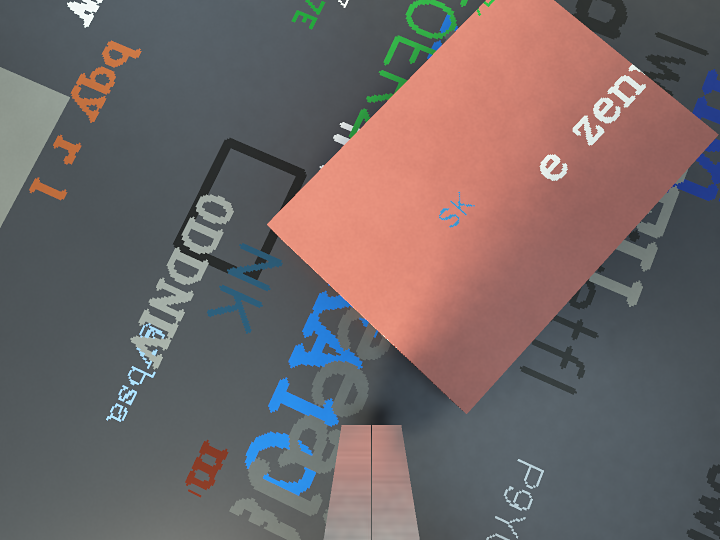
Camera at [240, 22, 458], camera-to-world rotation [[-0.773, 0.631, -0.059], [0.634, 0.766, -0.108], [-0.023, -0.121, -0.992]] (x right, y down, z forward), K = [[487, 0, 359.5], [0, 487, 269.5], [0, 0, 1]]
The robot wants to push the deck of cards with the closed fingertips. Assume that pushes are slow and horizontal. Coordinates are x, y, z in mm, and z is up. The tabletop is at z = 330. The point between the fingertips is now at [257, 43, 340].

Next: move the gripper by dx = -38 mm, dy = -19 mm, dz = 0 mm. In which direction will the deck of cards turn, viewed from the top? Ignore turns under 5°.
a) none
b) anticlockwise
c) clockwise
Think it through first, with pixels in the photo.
The push goes from [371, 447] to [441, 280].
In the photo, it goes mostly up.
The center of mass is at [484, 190].
The push's line passes through the center of mass.
Pushing up, through the center of mass, slides it with almost no turn.
Answer: a
